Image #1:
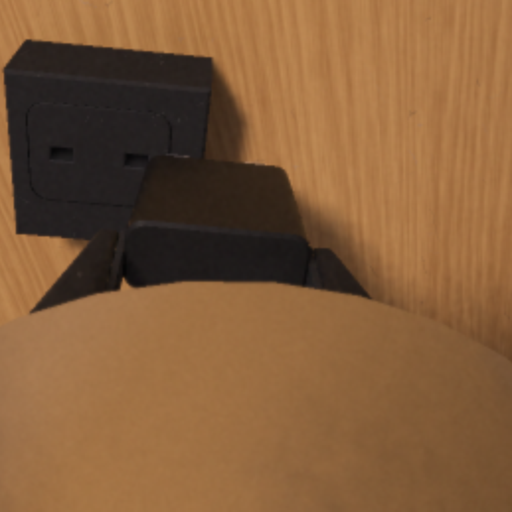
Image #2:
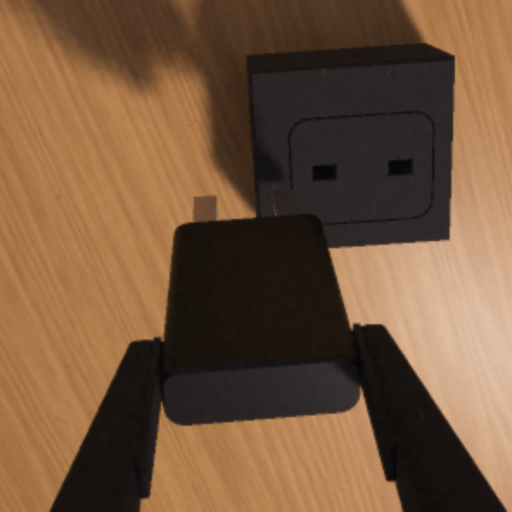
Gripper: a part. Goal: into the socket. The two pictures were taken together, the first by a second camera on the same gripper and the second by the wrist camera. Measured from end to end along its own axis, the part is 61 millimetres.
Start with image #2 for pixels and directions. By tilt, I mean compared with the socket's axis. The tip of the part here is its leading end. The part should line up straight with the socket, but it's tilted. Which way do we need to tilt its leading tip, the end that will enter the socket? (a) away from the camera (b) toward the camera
a

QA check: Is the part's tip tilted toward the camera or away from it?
The tip is tilted 11.1° toward the camera.

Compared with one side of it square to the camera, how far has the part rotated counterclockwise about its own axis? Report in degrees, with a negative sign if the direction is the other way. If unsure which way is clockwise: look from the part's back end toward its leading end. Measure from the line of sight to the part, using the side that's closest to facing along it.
-0.8

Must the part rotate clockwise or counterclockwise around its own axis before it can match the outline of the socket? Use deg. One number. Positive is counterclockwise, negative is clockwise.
0.0

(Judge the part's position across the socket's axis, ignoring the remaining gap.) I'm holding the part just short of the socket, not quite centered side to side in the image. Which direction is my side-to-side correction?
Rightward.

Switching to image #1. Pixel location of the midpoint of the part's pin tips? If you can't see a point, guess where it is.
(215, 164)

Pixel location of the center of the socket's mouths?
(99, 158)

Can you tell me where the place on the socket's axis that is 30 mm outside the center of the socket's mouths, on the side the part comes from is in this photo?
(80, 216)

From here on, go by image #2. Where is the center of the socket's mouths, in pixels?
(361, 169)

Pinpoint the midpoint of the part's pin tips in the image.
(244, 197)

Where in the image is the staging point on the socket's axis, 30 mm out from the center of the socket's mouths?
(390, 217)

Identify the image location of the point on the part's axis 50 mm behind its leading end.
(257, 344)

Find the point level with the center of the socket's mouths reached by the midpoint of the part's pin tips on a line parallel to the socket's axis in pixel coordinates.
(244, 191)

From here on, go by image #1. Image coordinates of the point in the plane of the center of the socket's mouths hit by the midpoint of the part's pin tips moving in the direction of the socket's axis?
(216, 156)

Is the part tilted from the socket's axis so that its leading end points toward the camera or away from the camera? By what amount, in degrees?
Away, 11.1 degrees
